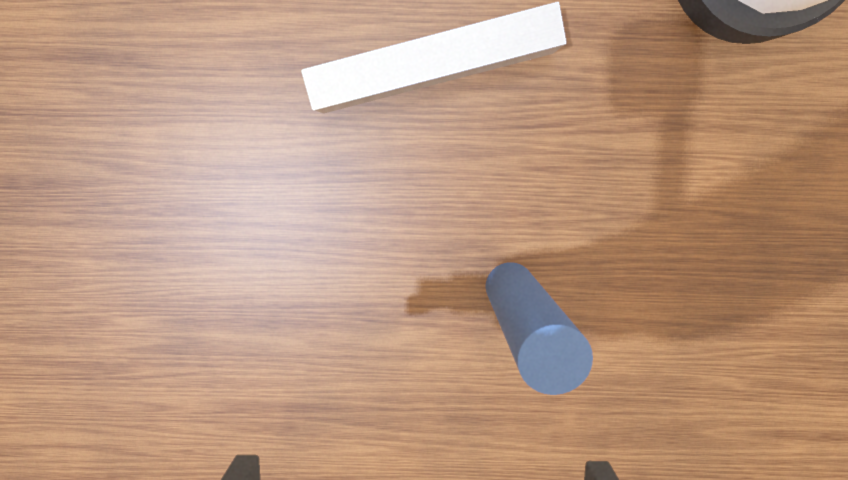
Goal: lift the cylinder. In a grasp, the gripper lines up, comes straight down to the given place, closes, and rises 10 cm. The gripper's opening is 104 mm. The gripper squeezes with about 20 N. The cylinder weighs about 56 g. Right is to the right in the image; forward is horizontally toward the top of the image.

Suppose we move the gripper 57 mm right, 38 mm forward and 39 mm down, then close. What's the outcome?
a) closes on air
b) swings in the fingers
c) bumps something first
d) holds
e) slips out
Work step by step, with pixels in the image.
Open fingertips: (434, 315) and (703, 320)
Their height above the table: 92 mm
Way in: clear.
The fingers overlap it by 8 mm from their tips.
They meet a corner or a slope.
That's too steep for friction to hold.
Answer: e

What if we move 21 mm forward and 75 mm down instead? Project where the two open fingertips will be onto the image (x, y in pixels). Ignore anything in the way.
(313, 322) and (534, 326)

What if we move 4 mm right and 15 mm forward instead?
(271, 425) and (601, 431)
